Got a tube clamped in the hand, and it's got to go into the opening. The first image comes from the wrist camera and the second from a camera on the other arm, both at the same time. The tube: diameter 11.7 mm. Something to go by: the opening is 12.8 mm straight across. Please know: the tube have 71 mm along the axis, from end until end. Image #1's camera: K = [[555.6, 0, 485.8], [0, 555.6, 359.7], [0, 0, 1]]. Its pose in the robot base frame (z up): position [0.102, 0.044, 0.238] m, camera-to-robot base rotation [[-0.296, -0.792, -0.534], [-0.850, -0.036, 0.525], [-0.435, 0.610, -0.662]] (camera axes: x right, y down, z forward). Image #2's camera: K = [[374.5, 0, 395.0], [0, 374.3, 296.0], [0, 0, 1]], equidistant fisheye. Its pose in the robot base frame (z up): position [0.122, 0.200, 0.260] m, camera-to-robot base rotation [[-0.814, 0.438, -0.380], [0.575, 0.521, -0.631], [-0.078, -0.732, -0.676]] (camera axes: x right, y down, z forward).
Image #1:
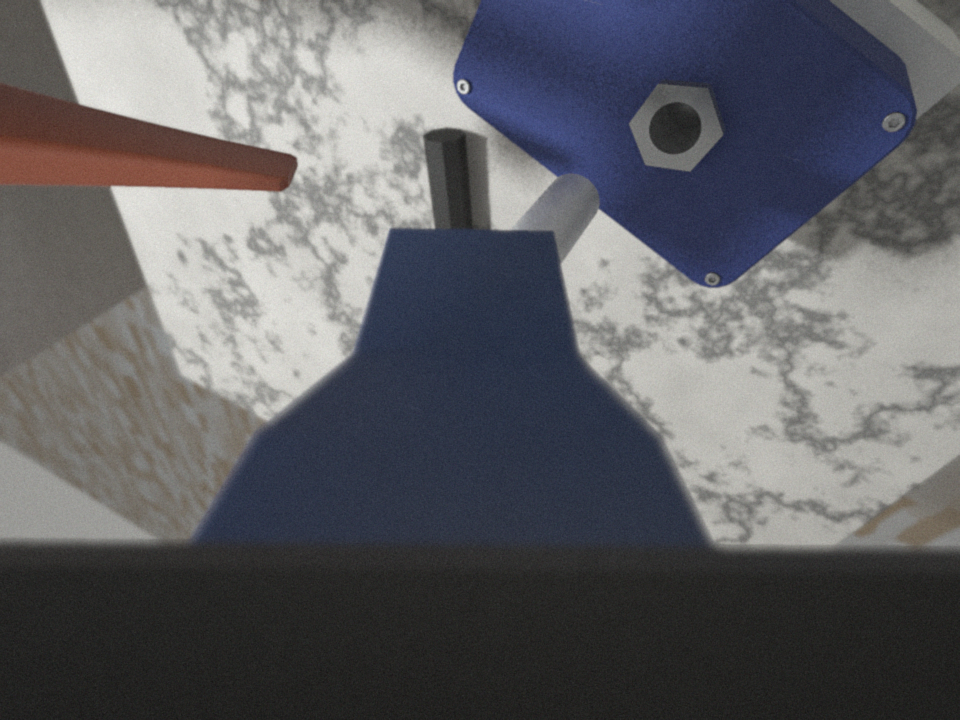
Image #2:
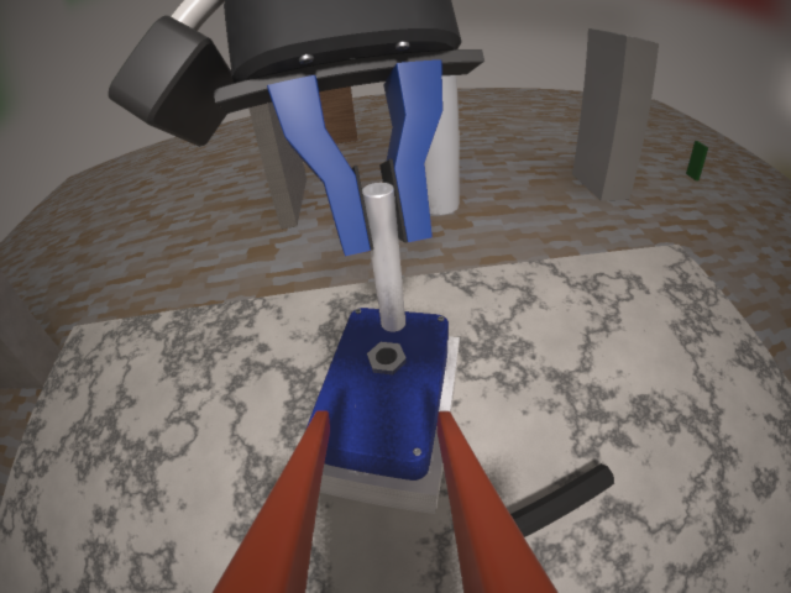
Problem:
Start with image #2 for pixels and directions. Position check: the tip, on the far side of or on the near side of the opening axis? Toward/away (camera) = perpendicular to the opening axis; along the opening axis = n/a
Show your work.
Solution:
Image #2: tip at (393, 322), opening at (386, 355)
Image #1: tip at (573, 200), opening at (674, 129)
Let g be the gap along the axis, d the offset away from image #2's camera, and s the offset to the right in image #2
s ≈ 6.2 mm
In image #2 it looks 15.3 mm out along the axis: 0.62 g + 0.78 d - 0.02 s = 15.3
In image #1 it looks -10.4 mm across the axis (right is positive): 0.98 d + 0.19 s = -10.4
Solving: g = 39.7 mm, d = -11.8 mm
Answer: Near side
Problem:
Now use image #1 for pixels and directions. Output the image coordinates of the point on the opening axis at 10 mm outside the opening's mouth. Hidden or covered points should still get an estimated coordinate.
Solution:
(665, 143)
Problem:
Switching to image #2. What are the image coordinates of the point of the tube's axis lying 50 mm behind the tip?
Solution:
(383, 235)
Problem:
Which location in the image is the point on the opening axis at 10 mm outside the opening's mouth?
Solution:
(384, 345)
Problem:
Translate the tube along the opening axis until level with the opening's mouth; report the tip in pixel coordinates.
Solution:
(399, 370)
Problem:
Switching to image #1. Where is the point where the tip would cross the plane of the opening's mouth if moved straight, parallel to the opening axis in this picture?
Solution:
(622, 137)
